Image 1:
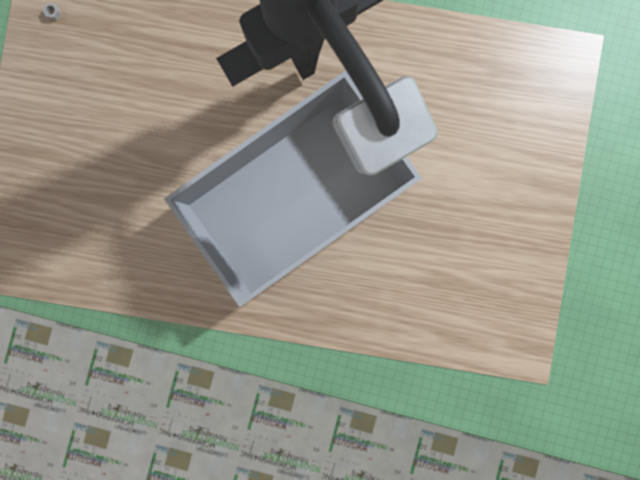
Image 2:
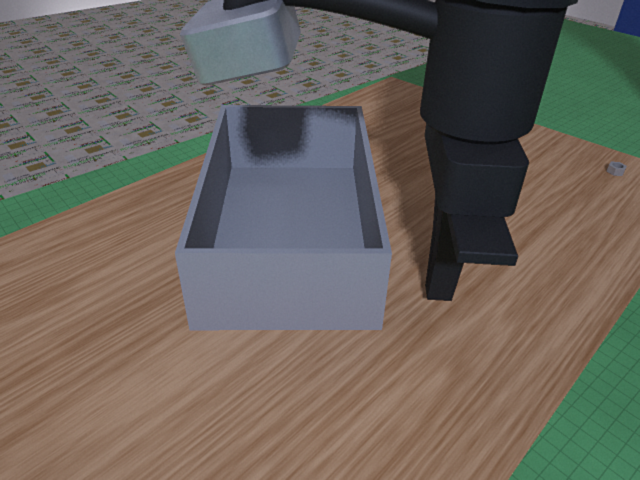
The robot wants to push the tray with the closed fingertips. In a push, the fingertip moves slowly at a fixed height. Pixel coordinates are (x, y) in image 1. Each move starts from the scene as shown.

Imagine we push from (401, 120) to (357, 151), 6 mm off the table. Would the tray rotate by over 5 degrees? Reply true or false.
false

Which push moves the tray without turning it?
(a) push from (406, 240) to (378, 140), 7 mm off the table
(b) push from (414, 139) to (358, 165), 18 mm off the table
(b)

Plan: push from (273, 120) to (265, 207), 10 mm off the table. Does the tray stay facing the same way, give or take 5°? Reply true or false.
false

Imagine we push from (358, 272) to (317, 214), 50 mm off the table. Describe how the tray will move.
It slides along with almost no turn.
